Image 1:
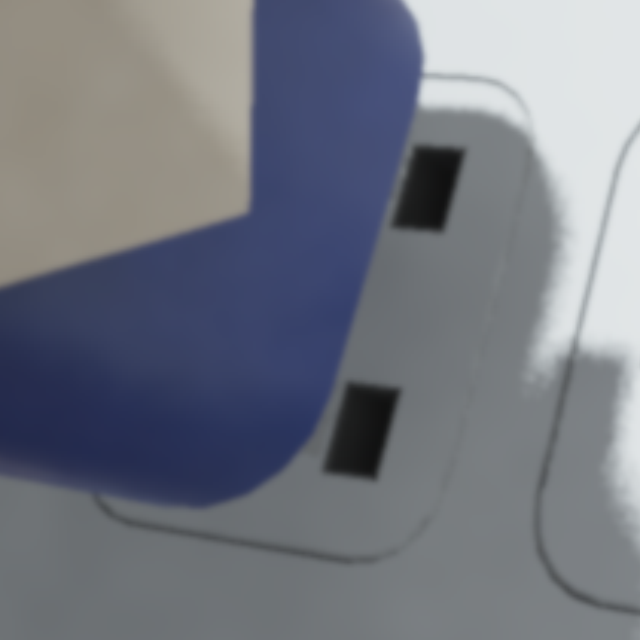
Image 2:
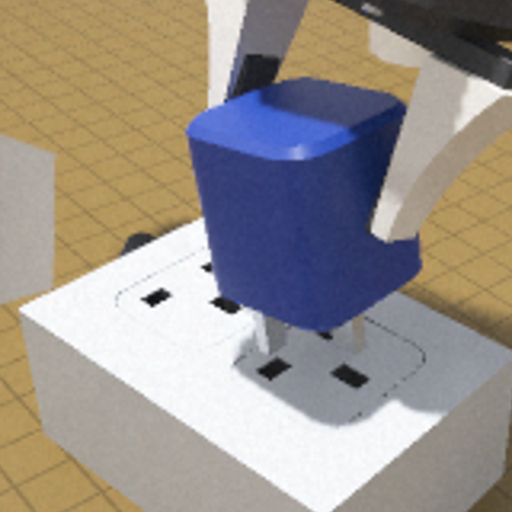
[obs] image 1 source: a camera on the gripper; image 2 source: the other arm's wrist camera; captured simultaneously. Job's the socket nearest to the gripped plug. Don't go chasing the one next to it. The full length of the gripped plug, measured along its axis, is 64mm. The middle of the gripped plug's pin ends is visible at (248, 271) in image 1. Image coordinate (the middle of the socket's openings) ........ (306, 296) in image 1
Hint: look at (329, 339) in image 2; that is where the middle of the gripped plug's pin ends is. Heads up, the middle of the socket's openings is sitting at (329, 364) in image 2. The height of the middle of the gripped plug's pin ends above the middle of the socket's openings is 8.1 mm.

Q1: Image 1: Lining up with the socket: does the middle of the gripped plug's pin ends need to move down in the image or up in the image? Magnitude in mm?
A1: 0 mm

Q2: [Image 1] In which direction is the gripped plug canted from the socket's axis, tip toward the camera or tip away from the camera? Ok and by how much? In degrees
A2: Away, 9°

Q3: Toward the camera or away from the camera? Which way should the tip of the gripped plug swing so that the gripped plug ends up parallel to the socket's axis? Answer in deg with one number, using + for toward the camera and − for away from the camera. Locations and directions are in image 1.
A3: 9

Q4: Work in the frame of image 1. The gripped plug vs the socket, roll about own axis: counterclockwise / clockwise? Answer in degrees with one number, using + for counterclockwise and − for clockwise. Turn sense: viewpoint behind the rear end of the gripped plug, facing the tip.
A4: -1

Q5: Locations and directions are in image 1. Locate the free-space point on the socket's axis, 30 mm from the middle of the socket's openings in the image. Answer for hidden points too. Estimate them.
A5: (58, 185)

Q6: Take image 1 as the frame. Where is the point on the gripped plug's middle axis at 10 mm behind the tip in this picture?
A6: (185, 237)

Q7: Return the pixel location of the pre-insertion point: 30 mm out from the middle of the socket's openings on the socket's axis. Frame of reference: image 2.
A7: (329, 271)

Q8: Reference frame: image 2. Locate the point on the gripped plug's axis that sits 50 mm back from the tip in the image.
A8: (304, 163)

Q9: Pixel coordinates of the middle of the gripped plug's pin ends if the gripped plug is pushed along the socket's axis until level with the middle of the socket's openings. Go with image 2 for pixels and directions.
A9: (329, 363)

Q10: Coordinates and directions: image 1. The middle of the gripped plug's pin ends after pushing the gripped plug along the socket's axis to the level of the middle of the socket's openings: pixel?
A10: (306, 297)

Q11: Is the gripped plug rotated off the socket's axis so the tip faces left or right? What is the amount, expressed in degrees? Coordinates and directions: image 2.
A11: Right, 7°

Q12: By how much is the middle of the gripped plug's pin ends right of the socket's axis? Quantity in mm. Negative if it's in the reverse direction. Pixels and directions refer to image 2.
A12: 0
